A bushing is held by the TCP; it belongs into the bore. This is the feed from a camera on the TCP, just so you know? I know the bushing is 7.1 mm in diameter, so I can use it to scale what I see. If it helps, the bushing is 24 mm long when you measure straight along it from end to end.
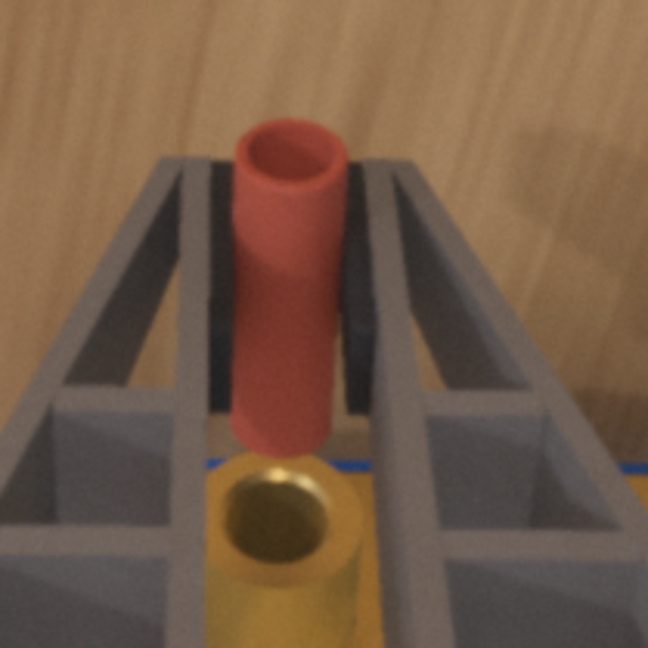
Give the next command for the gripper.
It's lined up and straight, so push it straight in.
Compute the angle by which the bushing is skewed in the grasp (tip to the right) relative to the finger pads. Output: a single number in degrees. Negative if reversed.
0
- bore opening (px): (276, 516)
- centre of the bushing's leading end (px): (280, 419)
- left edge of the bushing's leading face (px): (229, 416)
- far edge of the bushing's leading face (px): (282, 380)
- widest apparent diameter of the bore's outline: 103 px
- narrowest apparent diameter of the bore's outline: 83 px
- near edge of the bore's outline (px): (275, 559)
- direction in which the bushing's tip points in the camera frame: [-0.01, 0.84, 0.54]
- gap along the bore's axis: 10.0 mm
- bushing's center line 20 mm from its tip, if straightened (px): (289, 200)
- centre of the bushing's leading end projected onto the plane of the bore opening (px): (276, 515)
